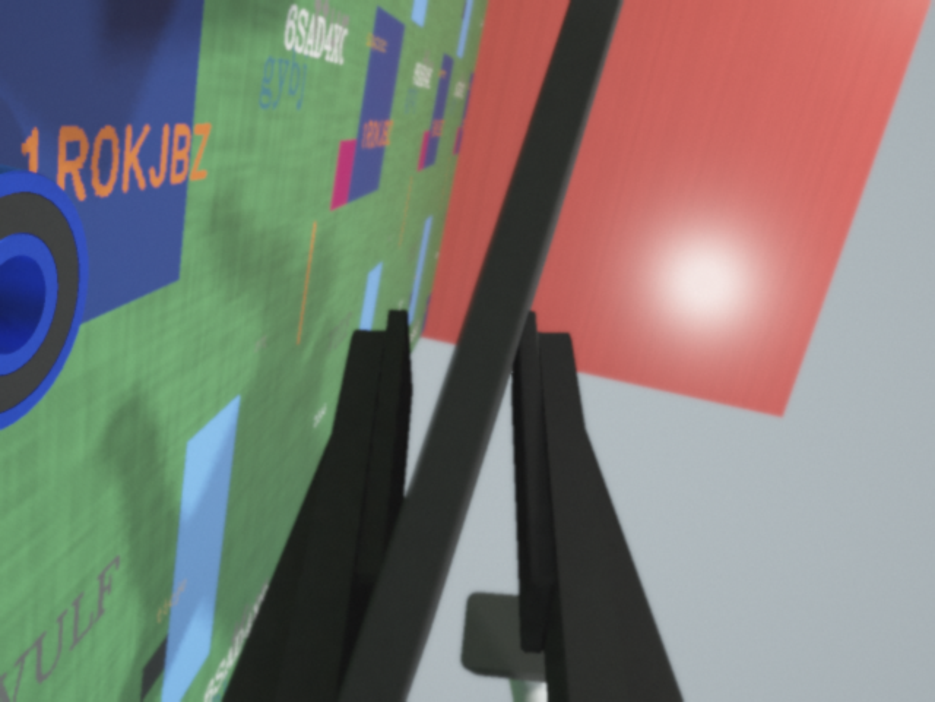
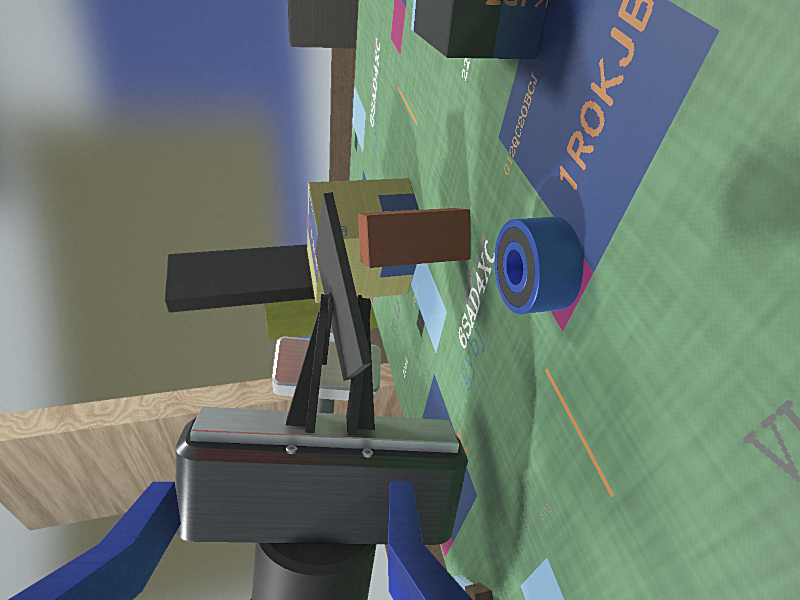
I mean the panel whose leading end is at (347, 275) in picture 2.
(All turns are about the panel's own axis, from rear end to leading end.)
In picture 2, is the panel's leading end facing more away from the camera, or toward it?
Toward
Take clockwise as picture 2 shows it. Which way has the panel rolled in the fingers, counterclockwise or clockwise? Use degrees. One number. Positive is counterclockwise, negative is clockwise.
17
